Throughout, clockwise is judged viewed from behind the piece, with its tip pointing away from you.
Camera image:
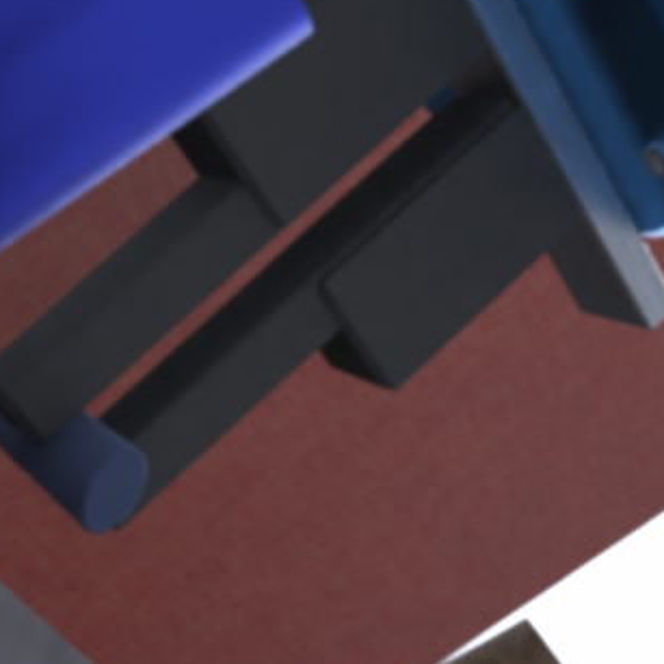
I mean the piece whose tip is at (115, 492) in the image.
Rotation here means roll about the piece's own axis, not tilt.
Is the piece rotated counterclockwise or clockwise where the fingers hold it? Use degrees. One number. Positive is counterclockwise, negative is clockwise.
-19
